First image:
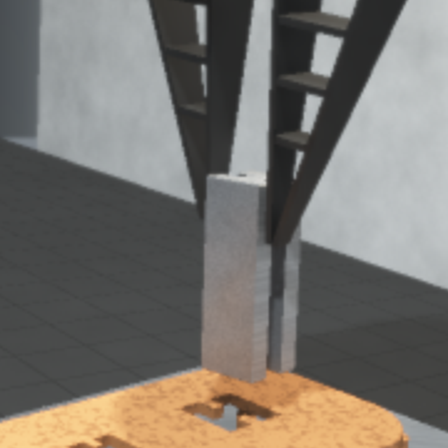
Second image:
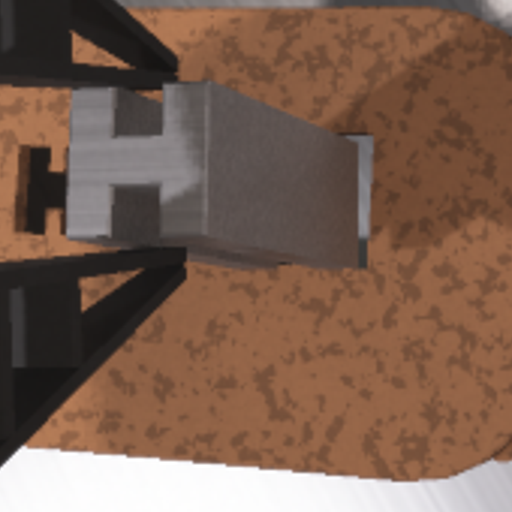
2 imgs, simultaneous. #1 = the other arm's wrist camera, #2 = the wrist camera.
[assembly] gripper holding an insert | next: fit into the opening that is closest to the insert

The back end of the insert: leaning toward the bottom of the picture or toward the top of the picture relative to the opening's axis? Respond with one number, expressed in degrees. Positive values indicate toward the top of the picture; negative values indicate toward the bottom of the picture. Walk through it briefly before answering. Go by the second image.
Tip at (300, 207)
30 mm back along its center line: (190, 175)
If it were straight, that would be at (192, 188)
The difference has a component of 11.7 px toward the top of the picture
At about 10.17 px/mm, that's 11.7 / 10.17 = 1.2 mm
Its back end leans asin(1.2 / 30) = 2° that way, so its tip points toward the bottom of the picture
So: 2

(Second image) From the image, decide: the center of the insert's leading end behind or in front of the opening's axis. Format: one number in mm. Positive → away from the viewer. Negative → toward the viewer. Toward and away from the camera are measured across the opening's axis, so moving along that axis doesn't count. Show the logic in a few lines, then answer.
The second image: tip at (300, 207), opening at (306, 199)
The first image: tip at (247, 369), opening at (230, 411)
Let g be the gap along the axis, d the offset away from the second image's camera, and s the offset downward in the second image
s ≈ 1.1 mm
In the second image it looks 0.5 mm out along the axis: 0.36 g + 0.93 d - 0.01 s = 0.5
In the first image it looks 9.3 mm out along the axis: 0.93 g - 0.23 d - 0.29 s = 9.3
Solving: g = 9.6 mm, d = -3.2 mm
So: -3.2

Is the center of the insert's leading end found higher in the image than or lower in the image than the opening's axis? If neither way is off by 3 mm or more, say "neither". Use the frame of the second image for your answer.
neither

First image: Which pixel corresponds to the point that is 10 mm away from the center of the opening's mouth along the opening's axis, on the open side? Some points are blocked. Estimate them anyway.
(233, 368)

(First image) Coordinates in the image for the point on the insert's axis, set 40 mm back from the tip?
(254, 186)

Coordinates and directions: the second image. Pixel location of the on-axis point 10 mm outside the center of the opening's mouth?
(276, 193)

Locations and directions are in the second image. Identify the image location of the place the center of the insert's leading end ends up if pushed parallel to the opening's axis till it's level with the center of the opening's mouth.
(328, 212)

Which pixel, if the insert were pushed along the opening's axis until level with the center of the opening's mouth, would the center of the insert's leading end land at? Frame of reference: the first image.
(244, 410)

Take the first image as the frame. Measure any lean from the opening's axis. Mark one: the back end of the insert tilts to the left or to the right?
left

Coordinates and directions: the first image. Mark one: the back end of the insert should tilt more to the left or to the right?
right
